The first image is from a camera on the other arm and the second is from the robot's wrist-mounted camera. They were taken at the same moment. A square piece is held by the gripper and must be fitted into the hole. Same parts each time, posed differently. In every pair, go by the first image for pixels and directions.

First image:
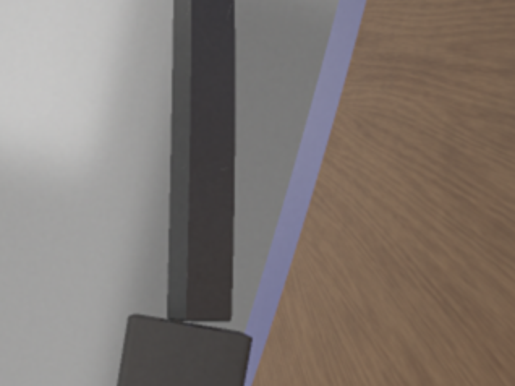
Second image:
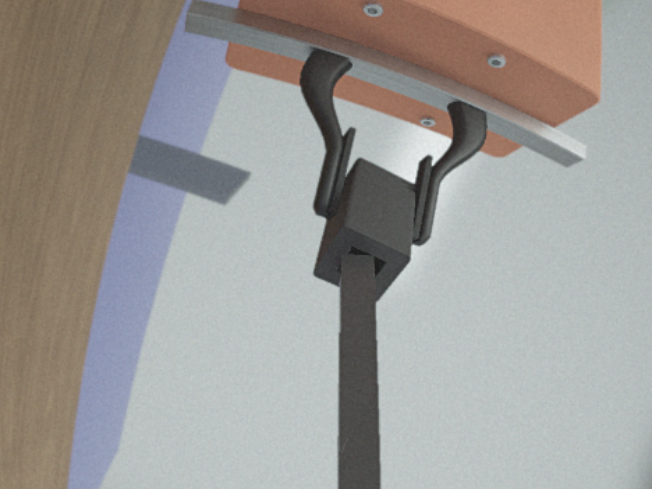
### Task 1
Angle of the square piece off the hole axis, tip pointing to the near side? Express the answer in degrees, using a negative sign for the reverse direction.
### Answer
0
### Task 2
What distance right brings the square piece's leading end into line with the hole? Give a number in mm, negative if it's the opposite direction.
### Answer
-1.3
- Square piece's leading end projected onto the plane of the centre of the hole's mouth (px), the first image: [197, 326]

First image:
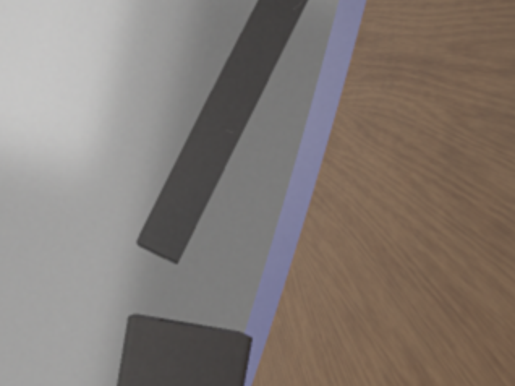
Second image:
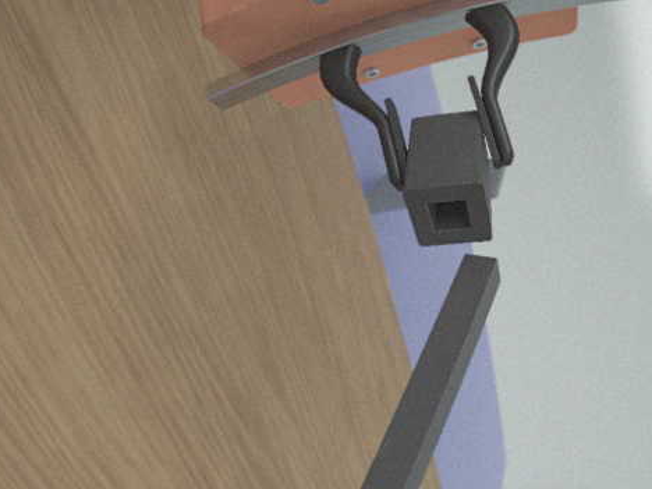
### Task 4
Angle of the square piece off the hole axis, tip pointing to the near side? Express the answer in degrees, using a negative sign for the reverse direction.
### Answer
-1
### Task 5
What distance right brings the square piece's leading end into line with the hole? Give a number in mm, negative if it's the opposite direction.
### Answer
6.7
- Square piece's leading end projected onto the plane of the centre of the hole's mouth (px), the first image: [146, 315]

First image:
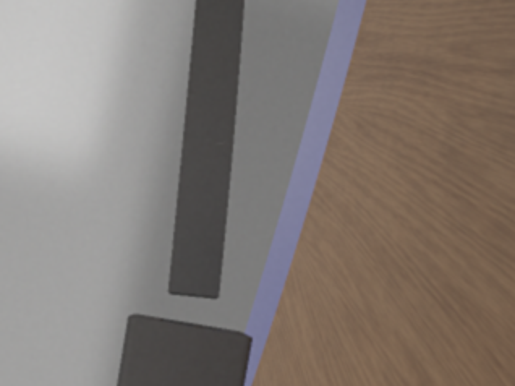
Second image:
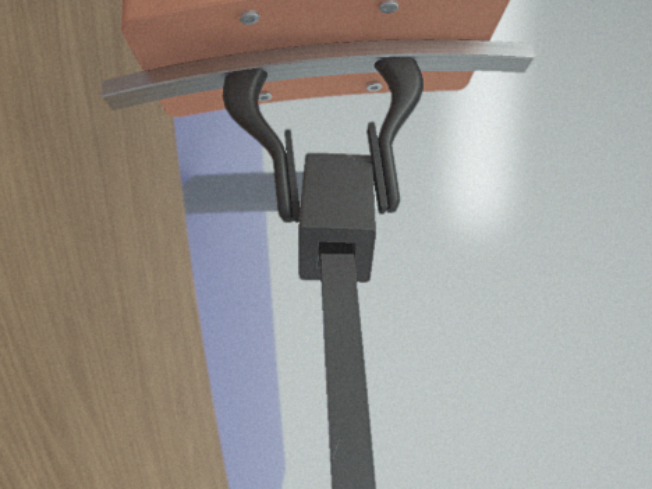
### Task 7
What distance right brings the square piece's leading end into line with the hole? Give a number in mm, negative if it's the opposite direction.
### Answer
0.2
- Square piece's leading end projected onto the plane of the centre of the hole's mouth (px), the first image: [187, 324]

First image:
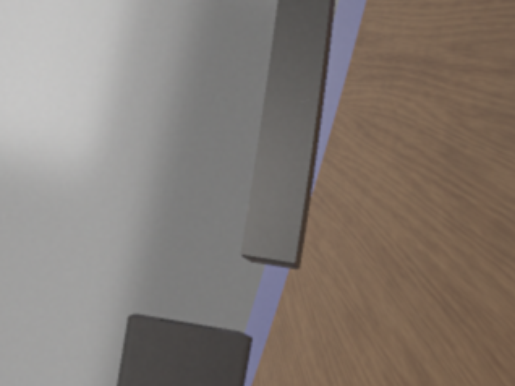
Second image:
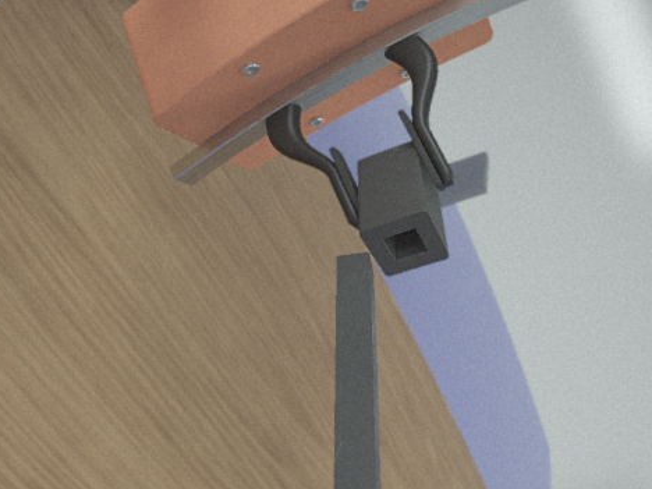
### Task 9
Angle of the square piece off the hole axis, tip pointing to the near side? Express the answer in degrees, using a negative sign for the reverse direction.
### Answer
0
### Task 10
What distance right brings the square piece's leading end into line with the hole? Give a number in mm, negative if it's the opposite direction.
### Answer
-10.1
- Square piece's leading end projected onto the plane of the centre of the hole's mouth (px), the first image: [258, 338]

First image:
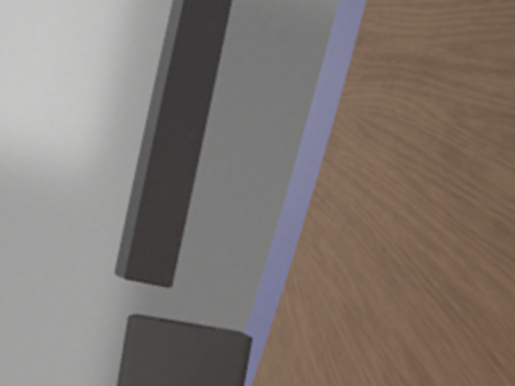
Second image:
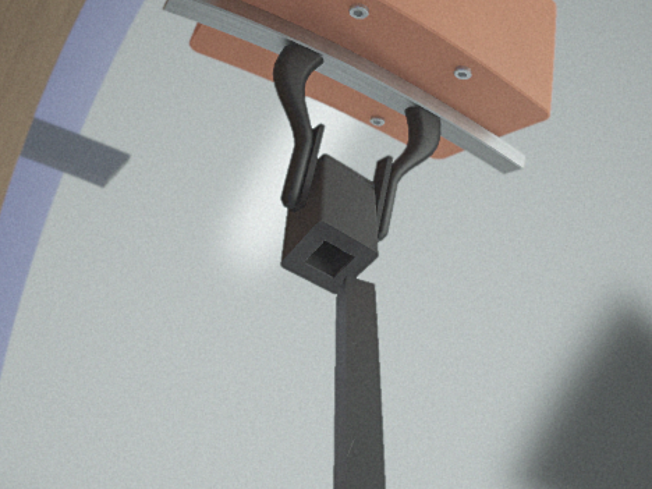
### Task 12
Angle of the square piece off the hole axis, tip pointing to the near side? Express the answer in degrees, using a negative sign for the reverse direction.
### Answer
-4
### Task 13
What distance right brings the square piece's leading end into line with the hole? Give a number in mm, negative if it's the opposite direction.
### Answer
8.1
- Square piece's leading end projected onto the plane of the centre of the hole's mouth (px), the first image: [136, 315]
